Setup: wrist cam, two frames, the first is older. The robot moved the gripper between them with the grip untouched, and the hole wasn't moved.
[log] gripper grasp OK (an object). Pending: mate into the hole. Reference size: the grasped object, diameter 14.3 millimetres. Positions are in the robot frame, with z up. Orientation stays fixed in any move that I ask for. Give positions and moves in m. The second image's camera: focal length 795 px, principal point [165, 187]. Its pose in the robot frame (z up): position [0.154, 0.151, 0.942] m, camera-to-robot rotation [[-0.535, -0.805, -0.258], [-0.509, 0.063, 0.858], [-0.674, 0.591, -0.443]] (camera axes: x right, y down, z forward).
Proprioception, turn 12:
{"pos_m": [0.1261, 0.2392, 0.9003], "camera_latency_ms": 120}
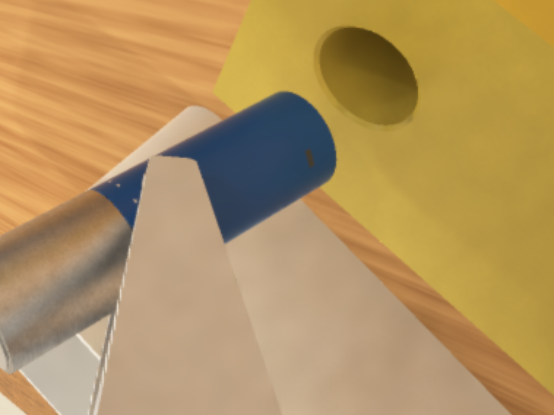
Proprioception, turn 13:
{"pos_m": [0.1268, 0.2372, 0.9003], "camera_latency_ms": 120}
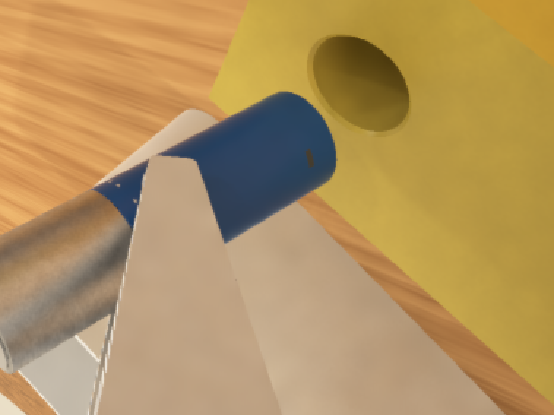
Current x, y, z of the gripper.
[0.1268, 0.2372, 0.9003]
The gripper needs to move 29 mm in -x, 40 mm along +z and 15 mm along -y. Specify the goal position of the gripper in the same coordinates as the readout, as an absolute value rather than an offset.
[0.0978, 0.2222, 0.9403]
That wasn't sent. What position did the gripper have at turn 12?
[0.1261, 0.2392, 0.9003]
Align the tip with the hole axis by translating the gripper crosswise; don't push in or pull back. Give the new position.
[0.1282, 0.2331, 0.9003]
